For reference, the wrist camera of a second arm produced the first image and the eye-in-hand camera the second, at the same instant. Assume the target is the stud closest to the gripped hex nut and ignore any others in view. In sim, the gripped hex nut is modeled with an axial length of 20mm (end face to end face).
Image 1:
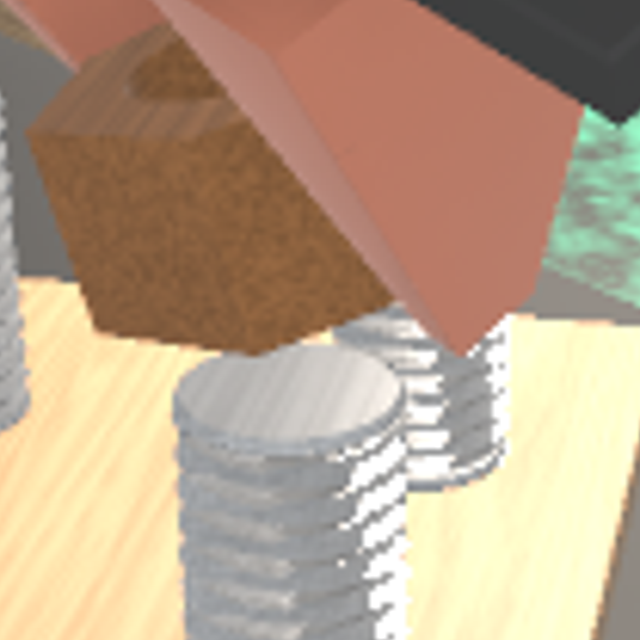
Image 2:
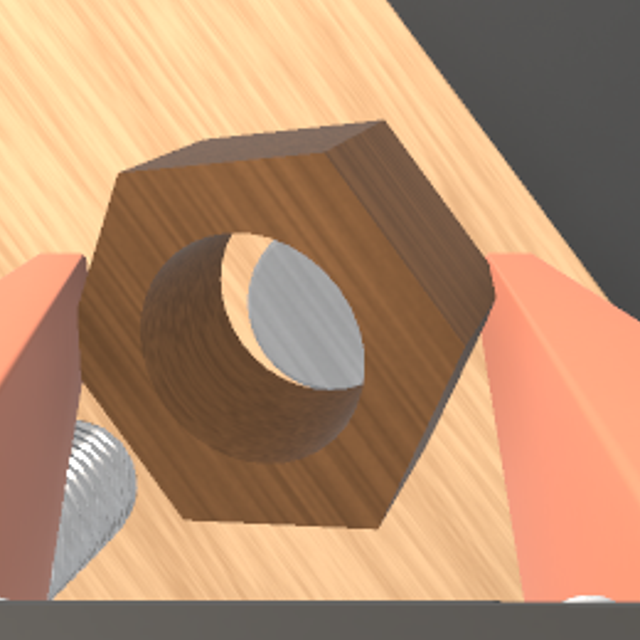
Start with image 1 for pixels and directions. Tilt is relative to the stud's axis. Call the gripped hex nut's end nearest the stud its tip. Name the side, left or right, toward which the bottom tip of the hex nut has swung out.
right
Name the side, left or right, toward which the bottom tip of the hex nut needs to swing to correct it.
left
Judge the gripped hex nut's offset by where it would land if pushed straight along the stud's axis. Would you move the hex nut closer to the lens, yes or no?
Yes
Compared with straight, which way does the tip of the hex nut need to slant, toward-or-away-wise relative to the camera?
Away from the camera
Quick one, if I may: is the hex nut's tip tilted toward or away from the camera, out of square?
Toward
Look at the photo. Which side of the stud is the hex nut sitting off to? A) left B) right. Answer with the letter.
B
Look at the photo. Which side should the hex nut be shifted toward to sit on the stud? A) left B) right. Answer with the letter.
A
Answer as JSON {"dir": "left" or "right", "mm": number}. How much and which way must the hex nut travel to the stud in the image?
{"dir": "left", "mm": 3}
